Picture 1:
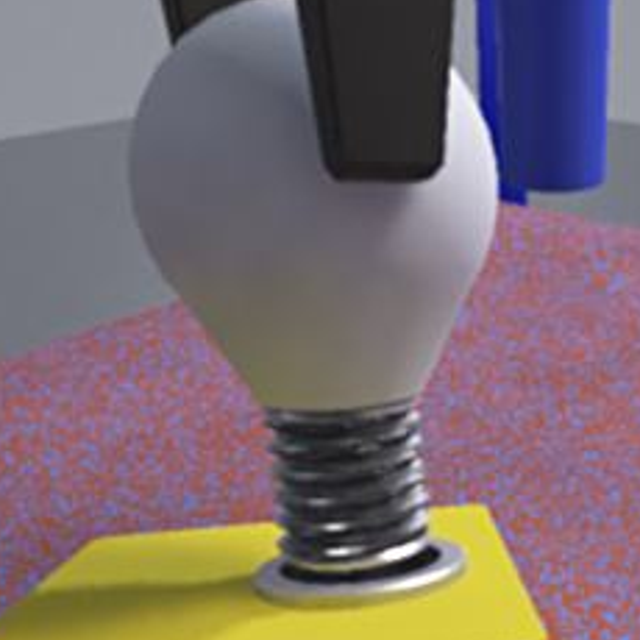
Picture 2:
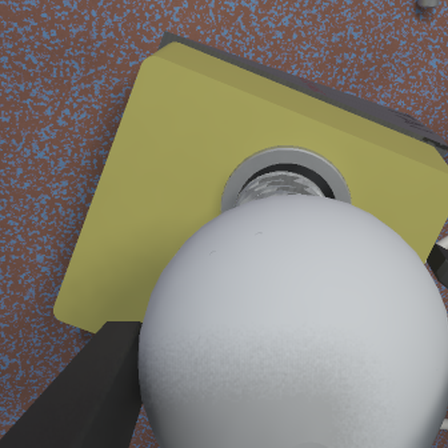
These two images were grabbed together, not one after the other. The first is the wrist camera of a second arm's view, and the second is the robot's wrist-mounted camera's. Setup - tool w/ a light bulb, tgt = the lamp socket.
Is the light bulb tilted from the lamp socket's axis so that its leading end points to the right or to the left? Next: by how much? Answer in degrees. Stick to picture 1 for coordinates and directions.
0 degrees
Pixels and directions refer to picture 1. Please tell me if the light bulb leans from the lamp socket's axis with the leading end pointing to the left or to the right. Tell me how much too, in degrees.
0 degrees
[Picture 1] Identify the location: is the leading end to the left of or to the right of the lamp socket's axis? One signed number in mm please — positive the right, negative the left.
-0.6
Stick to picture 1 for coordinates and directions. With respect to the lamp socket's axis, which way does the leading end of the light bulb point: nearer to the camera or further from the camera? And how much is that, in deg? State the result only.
further, 4 degrees
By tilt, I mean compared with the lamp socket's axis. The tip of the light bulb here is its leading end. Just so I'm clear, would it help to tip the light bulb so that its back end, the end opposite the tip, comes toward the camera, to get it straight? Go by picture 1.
No
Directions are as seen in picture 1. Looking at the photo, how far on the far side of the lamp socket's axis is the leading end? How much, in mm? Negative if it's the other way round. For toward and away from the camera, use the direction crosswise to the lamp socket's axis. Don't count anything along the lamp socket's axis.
+1.2
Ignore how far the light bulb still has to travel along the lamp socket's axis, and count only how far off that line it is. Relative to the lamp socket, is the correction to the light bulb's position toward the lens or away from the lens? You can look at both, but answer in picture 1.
Toward the lens
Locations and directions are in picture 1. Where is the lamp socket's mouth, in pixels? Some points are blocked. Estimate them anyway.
(361, 560)
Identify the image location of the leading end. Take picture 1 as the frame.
(356, 547)
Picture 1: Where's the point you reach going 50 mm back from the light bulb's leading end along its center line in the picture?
(326, 242)
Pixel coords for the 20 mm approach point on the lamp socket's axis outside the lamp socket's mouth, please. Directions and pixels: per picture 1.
(350, 443)
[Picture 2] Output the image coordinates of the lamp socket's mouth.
(286, 211)
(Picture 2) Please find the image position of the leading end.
(281, 215)
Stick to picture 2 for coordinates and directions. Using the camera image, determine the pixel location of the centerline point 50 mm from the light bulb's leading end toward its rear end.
(292, 323)
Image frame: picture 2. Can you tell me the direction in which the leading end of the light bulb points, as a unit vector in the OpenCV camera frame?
[-0.06, -0.26, 0.96]
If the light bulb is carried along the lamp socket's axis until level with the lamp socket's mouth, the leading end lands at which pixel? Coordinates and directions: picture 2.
(281, 212)
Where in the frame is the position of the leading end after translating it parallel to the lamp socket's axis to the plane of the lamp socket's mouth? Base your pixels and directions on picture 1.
(358, 559)
